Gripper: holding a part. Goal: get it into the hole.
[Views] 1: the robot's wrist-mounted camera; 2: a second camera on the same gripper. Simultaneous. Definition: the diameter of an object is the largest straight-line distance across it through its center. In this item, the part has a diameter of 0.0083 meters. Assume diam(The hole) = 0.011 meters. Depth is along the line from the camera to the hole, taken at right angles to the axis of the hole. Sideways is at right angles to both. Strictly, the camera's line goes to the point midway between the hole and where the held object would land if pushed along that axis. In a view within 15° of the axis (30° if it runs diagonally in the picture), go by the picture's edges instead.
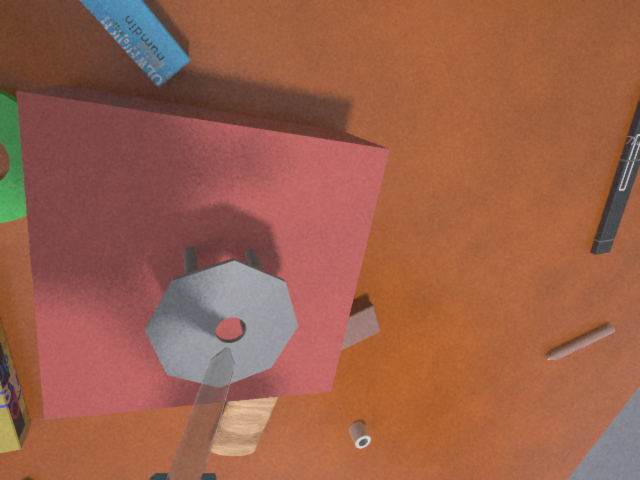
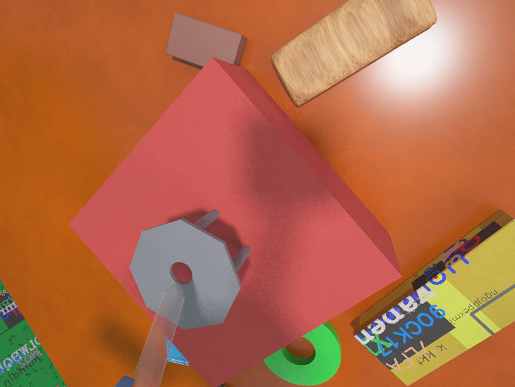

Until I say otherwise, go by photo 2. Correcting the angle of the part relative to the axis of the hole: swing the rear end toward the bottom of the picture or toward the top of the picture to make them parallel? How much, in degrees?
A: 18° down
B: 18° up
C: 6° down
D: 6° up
B
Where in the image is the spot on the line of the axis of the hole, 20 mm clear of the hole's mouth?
[155, 298]
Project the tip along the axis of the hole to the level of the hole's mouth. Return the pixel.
[187, 274]
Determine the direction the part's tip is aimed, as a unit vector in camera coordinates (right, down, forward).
[0.00, -0.42, 0.91]
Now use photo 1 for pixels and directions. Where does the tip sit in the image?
[227, 349]
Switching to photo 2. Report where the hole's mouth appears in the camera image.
[181, 273]
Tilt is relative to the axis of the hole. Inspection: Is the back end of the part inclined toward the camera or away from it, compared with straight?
The back end is inclined 3° toward the camera.
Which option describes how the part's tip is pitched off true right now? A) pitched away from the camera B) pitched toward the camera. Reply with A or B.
A
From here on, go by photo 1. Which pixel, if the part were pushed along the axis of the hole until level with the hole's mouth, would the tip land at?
[224, 335]
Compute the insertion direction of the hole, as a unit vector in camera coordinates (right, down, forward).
[-0.32, -0.39, 0.86]
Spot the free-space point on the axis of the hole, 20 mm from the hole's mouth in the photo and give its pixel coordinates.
[238, 367]
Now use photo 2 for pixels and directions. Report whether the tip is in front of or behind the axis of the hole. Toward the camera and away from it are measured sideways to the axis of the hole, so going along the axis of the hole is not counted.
in front
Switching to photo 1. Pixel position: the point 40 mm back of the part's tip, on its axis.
[192, 455]
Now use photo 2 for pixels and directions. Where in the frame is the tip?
[178, 283]
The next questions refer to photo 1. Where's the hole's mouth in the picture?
[231, 330]
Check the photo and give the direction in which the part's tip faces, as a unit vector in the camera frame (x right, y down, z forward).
[0.00, -0.42, 0.91]
